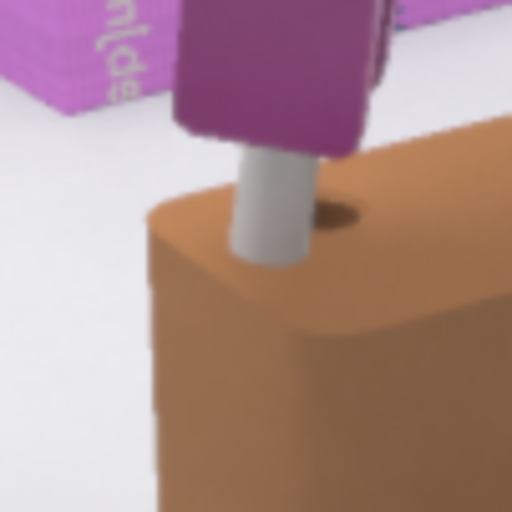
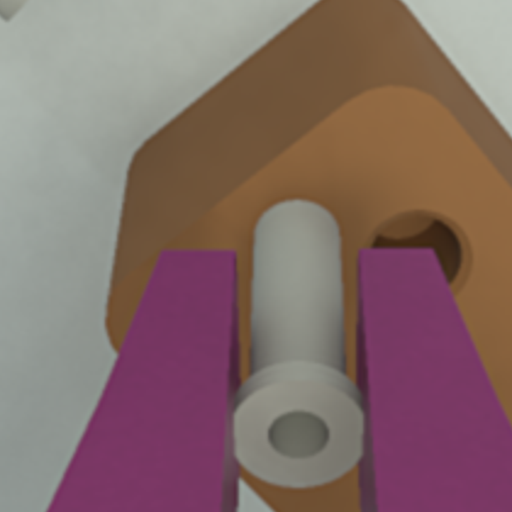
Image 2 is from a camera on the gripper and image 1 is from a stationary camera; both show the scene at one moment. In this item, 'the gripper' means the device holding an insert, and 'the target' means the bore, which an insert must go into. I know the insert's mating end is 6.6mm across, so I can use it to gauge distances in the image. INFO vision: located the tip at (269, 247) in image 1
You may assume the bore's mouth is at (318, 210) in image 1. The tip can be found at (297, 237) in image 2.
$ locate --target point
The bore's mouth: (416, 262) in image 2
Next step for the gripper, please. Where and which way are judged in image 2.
Swing the insert's rear end 4° right and 8° toward the camera, pivoting on its tip. Shift the insert 8.8 mm right and 4.4 mm away from the camera. Then push it straight in.
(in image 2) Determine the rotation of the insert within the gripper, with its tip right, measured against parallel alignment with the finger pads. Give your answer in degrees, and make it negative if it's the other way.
0
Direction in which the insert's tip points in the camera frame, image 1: [-0.16, 0.90, 0.40]
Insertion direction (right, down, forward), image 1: [-0.02, 0.93, 0.37]
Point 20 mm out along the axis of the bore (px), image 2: (450, 384)
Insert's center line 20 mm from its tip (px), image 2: (298, 394)
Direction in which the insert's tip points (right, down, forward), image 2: [-0.02, -0.57, 0.82]
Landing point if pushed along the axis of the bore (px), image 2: (296, 233)
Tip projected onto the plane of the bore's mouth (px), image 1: (269, 254)
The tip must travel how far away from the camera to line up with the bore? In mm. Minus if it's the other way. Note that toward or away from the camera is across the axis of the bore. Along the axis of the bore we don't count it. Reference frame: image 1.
8.9
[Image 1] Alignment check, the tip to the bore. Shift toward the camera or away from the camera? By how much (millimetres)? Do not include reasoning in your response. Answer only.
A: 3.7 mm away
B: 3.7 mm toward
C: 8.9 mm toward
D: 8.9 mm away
D
